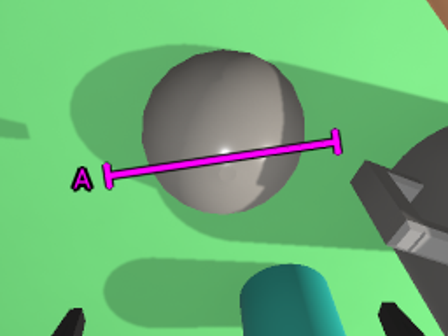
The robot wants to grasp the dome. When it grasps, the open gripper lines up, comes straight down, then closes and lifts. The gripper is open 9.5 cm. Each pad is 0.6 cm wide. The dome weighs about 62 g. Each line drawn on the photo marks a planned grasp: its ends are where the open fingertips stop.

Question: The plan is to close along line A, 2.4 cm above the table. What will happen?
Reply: It slips out of the fingers as they lift.
